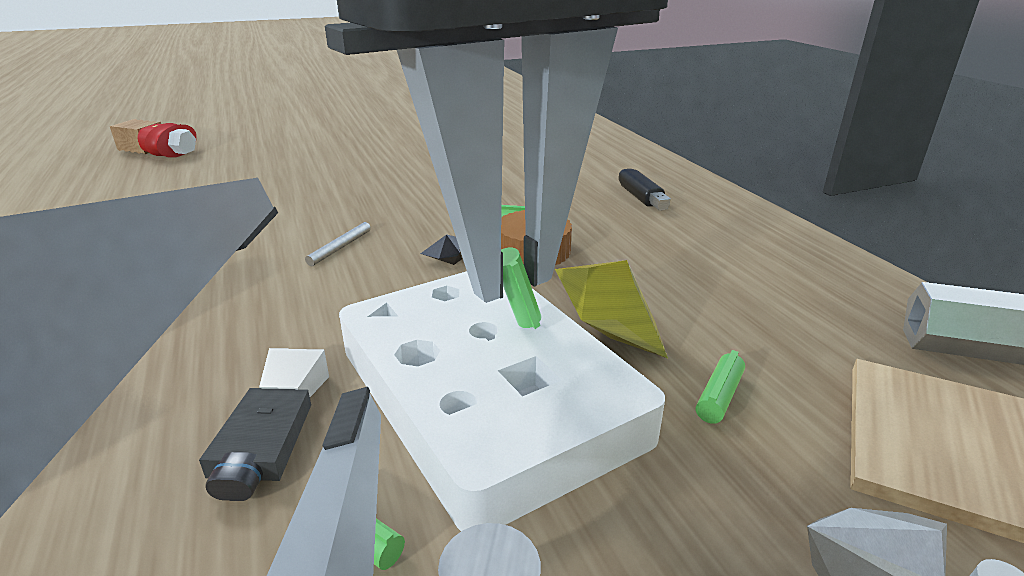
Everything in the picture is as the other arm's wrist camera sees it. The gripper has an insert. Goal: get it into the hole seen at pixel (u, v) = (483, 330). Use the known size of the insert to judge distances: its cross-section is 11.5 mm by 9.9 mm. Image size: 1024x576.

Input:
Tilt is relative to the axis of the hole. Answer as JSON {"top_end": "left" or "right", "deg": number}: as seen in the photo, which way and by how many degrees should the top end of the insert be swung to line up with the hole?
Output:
{"top_end": "right", "deg": 16}
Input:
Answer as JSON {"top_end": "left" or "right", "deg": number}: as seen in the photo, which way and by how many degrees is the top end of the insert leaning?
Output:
{"top_end": "left", "deg": 16}
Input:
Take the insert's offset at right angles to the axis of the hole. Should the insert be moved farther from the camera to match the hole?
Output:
No
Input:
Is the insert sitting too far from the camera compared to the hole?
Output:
Yes
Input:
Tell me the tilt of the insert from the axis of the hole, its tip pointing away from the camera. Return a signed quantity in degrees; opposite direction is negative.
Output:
+11
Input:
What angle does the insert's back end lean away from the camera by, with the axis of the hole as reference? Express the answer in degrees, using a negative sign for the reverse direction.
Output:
-11
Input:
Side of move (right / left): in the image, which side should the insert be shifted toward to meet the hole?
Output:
Left
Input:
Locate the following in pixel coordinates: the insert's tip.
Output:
(529, 318)
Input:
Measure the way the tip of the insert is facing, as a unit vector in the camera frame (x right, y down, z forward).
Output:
[0.27, 0.71, 0.64]
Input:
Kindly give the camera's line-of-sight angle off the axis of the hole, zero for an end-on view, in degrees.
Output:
56 degrees
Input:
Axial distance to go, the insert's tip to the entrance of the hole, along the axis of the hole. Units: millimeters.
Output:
3.1 mm
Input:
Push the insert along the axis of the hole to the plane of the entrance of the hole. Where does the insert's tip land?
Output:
(529, 325)
